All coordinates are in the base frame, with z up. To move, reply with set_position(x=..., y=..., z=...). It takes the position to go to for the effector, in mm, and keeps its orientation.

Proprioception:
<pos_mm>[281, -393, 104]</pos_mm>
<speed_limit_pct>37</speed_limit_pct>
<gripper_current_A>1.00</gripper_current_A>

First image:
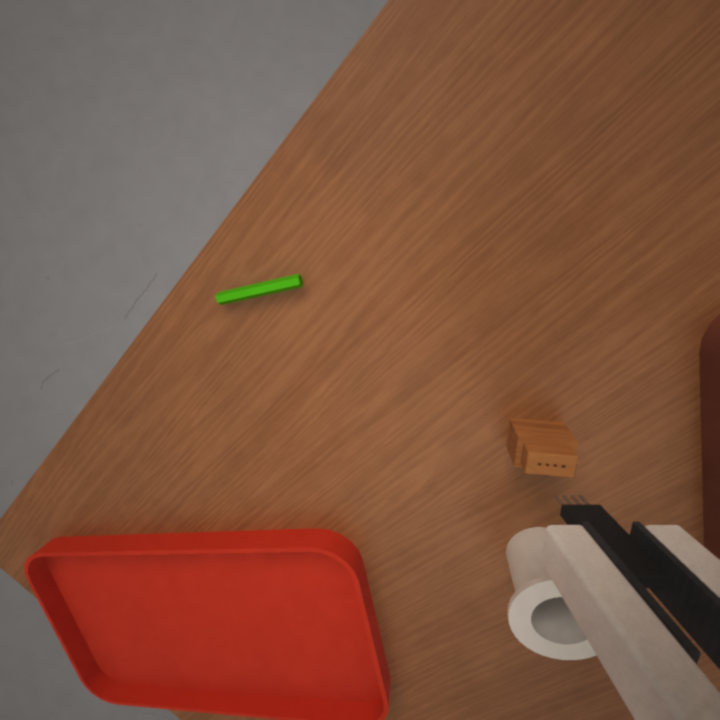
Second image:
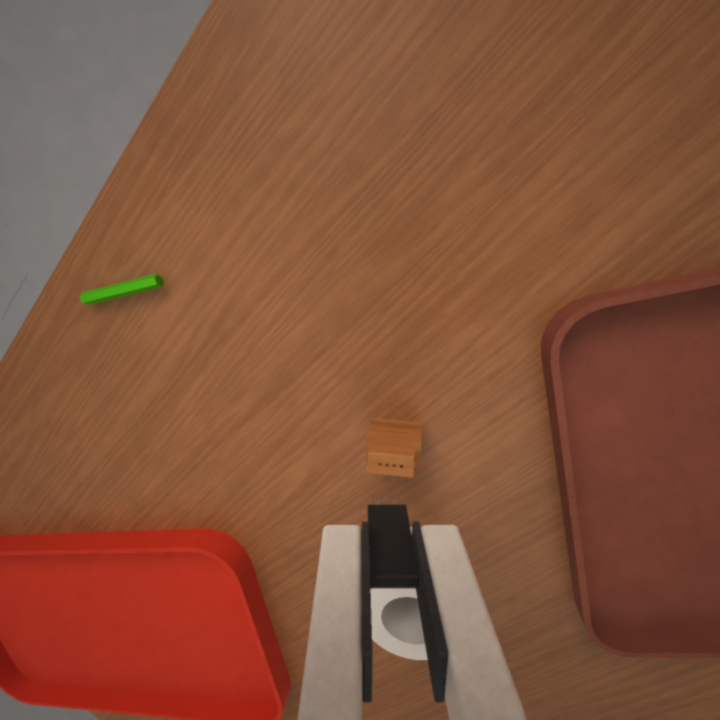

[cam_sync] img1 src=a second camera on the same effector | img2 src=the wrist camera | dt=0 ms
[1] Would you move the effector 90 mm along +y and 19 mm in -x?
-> set_position(x=262, y=-303, z=104)
